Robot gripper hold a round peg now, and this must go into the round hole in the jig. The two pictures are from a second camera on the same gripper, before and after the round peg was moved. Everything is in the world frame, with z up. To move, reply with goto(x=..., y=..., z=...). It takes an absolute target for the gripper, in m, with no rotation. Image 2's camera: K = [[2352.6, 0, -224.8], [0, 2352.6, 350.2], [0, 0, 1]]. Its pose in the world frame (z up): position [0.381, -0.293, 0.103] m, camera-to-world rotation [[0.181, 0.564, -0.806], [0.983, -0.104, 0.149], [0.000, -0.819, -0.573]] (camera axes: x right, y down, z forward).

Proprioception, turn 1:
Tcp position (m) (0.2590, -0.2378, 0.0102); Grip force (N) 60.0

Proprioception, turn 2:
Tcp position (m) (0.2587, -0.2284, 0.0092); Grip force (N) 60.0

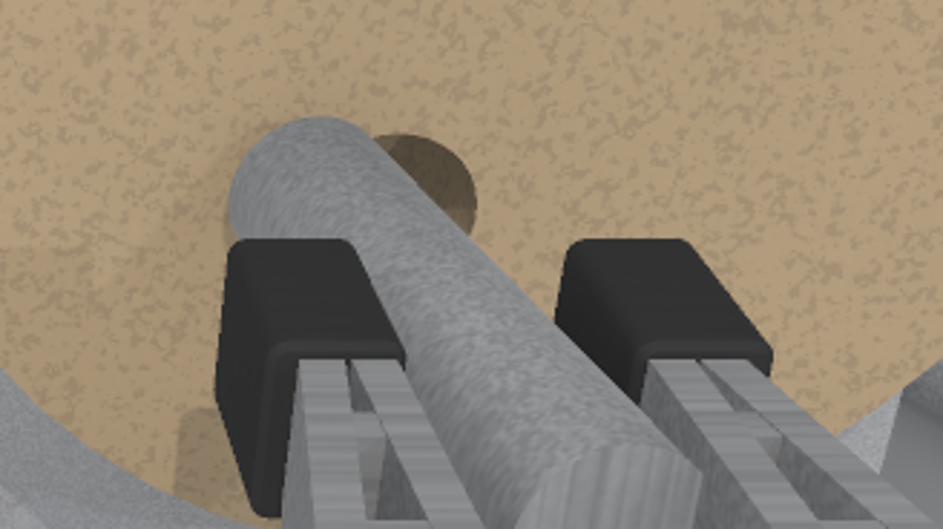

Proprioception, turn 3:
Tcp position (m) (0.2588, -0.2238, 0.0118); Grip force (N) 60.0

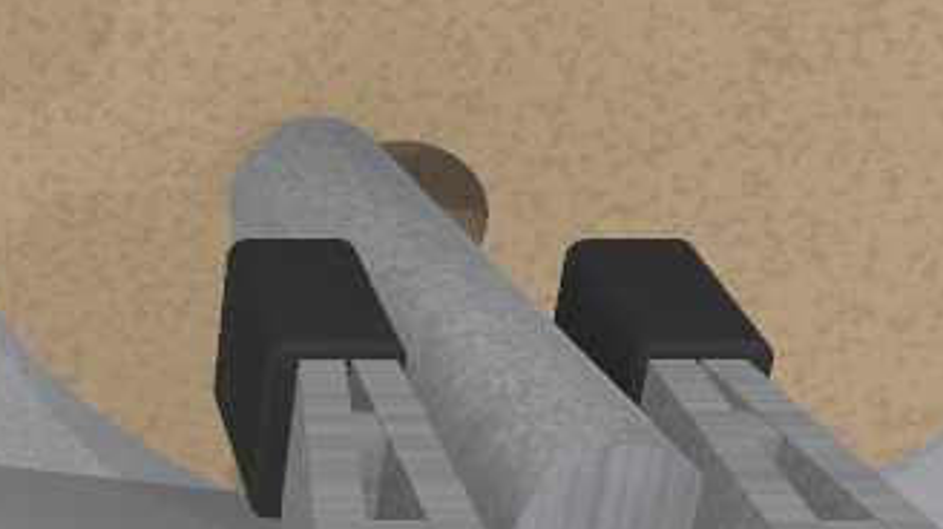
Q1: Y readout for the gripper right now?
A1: -0.2238 m
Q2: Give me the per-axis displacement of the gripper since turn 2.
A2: (0.0001, 0.0046, 0.0026)
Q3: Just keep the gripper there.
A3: goto(x=0.2588, y=-0.2238, z=0.0118)
